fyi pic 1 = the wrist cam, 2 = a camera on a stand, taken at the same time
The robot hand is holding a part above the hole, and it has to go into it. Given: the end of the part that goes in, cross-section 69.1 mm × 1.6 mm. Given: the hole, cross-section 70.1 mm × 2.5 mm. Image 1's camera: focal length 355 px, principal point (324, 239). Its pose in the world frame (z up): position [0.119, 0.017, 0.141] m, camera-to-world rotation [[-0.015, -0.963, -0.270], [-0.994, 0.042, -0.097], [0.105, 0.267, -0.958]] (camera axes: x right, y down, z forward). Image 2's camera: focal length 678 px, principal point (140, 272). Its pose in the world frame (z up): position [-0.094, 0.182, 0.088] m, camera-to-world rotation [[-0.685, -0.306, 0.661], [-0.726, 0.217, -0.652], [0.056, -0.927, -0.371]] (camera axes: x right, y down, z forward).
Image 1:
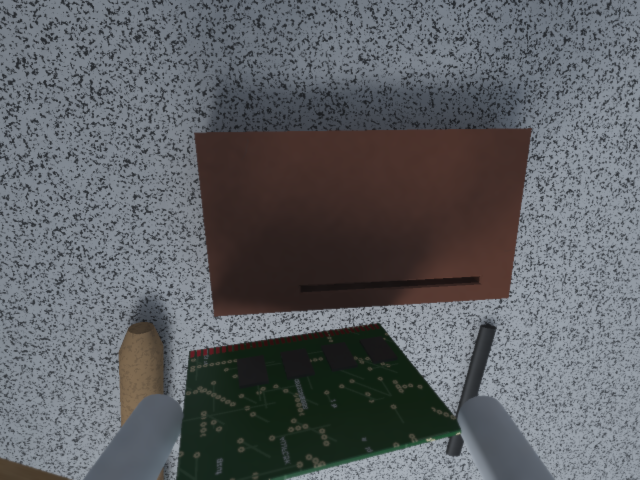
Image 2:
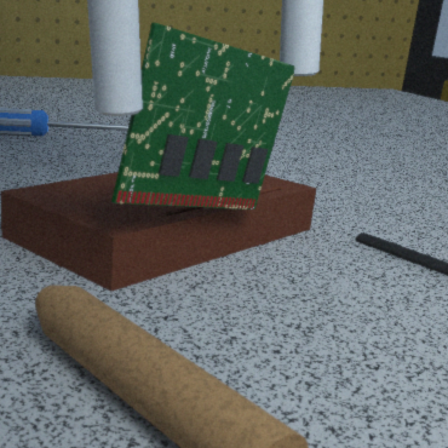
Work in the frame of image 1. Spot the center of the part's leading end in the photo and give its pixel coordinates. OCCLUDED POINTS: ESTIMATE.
(291, 337)
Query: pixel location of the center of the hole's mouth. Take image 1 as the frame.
(392, 284)
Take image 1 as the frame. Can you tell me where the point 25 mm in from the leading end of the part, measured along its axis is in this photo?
(307, 384)
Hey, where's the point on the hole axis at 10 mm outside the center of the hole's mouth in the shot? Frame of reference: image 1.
(400, 295)
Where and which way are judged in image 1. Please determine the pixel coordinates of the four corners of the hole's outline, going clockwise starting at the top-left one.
(301, 286), (479, 276), (478, 282), (301, 293)
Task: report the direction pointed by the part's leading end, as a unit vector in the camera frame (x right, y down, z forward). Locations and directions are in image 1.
[-0.28, -0.31, 0.91]
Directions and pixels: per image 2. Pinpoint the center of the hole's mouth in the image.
(229, 199)
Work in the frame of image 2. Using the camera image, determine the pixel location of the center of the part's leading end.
(190, 206)
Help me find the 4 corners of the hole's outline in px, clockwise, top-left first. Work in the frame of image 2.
(164, 213), (279, 187), (284, 188), (169, 214)
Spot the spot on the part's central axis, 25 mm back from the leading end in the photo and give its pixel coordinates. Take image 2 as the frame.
(210, 131)
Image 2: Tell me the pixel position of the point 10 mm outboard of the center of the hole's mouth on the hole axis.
(231, 174)
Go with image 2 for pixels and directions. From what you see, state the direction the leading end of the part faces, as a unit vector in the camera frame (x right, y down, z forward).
[-0.23, 0.93, 0.29]
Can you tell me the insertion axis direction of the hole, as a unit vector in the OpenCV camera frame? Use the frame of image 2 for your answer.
[-0.06, 0.93, 0.37]
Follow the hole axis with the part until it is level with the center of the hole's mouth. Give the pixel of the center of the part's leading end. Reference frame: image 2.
(188, 227)
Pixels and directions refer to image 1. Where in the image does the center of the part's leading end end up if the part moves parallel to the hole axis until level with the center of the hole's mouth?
(290, 327)
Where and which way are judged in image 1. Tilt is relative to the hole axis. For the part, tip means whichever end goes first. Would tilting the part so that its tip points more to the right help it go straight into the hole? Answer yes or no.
yes
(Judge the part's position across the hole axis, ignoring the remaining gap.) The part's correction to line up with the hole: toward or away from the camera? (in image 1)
Toward
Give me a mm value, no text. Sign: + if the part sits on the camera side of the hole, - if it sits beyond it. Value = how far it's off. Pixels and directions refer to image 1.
-3
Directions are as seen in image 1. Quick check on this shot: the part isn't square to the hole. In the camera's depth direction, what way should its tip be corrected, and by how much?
Away from the camera, 6°
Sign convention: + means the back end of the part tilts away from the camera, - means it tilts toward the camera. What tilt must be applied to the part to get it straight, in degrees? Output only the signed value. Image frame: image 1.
-6
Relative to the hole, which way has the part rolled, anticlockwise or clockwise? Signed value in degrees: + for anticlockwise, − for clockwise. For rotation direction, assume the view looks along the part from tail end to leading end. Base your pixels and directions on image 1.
-1
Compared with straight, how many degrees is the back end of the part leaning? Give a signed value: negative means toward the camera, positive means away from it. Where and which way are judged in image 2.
+6°
